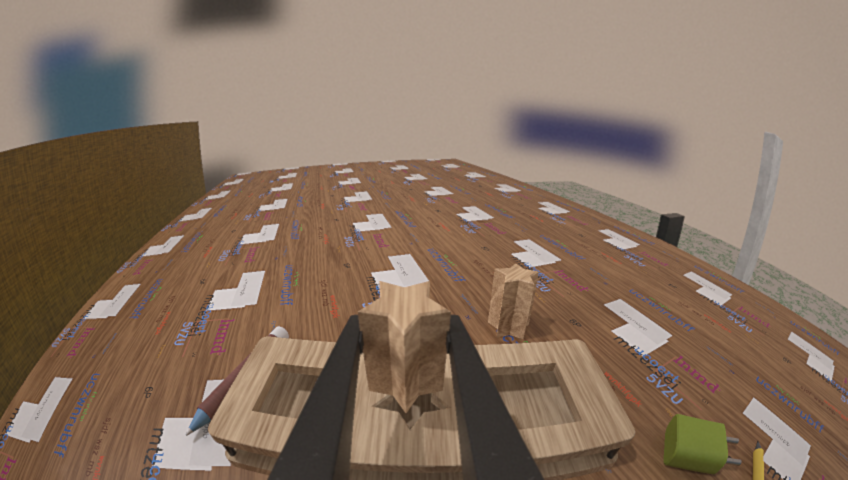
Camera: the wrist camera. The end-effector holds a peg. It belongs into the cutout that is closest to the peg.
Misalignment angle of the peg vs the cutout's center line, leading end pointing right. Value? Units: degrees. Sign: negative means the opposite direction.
0
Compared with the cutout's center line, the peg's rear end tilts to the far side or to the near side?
Near side
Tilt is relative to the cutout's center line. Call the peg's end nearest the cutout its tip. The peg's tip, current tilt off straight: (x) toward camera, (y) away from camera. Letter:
y
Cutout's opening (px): [411, 398]
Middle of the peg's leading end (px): [405, 383]
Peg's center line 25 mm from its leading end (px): [405, 351]
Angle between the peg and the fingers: 90°
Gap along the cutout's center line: 13 mm
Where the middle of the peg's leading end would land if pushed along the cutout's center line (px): [406, 398]
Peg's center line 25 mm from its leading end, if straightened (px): [404, 348]
